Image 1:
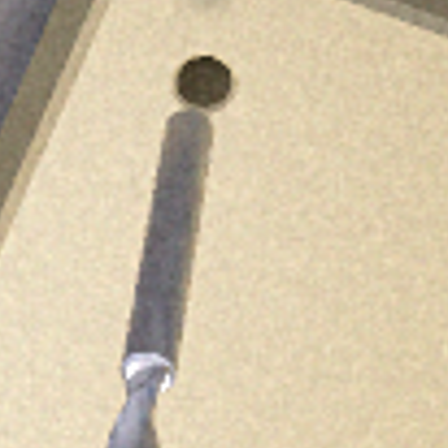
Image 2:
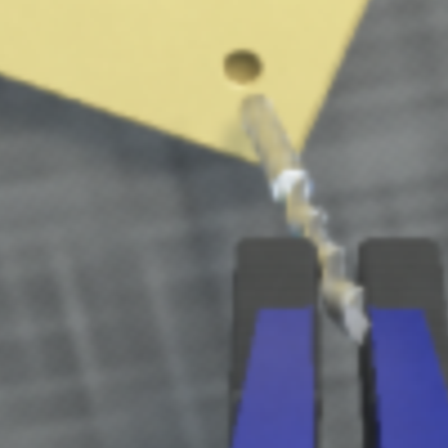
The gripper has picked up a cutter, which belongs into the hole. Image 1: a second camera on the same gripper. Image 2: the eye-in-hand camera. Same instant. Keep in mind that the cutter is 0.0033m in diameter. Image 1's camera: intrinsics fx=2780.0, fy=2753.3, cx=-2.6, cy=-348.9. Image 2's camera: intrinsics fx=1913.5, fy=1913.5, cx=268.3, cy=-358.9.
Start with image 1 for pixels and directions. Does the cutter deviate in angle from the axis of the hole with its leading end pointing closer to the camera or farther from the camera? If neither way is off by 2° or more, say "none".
Closer
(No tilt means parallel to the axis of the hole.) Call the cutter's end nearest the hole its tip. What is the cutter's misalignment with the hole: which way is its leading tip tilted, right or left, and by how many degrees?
Right, 11 degrees
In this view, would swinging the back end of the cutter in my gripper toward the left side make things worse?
Yes
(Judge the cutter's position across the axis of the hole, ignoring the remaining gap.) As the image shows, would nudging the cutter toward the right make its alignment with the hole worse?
No
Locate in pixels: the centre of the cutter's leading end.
(190, 125)
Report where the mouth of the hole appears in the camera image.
(204, 83)
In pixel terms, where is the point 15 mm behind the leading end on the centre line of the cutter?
(163, 280)
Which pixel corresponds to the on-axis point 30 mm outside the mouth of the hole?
(236, 306)
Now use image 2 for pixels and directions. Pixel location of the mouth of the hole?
(242, 69)
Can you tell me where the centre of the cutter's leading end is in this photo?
(254, 108)
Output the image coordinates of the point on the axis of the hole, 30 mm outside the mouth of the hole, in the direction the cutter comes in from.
(234, 242)
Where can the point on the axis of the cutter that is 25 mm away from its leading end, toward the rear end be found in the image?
(296, 196)
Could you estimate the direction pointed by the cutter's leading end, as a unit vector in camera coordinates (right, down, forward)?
[-0.15, -0.06, 0.99]
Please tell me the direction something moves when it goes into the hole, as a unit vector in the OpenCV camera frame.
[0.01, -0.28, 0.96]
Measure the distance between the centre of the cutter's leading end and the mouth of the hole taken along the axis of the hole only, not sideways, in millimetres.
7.1
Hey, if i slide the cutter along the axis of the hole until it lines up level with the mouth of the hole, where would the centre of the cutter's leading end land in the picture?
(255, 72)
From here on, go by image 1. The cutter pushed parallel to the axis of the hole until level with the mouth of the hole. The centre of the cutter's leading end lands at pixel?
(184, 79)
